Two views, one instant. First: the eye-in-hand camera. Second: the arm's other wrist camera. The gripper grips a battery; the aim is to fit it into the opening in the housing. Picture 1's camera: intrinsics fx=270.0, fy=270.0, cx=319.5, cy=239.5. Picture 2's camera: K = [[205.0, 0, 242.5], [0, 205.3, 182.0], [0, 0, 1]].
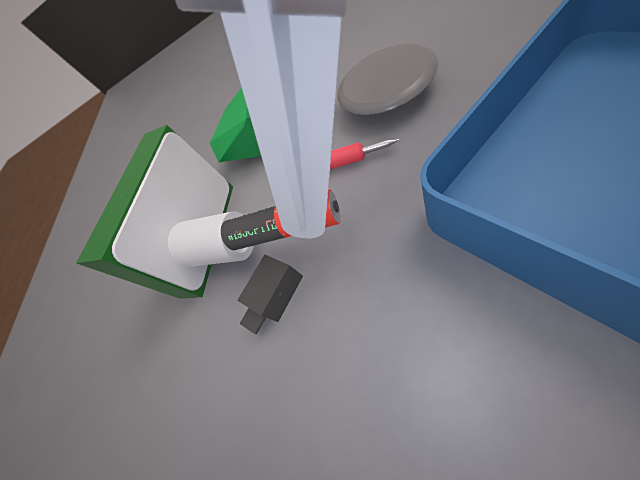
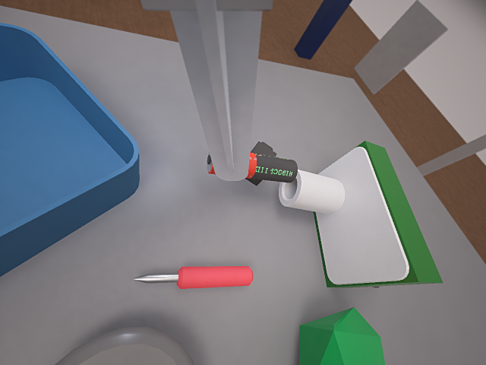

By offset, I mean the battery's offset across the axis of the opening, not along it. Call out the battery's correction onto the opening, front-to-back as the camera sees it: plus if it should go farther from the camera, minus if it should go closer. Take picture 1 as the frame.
+14 mm
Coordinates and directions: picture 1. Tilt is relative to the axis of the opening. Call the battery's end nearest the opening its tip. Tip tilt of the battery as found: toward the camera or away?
As found, the tip is tilted 4° toward the camera.
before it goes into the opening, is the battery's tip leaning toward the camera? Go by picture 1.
yes
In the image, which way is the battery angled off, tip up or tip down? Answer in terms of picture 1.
Tip down
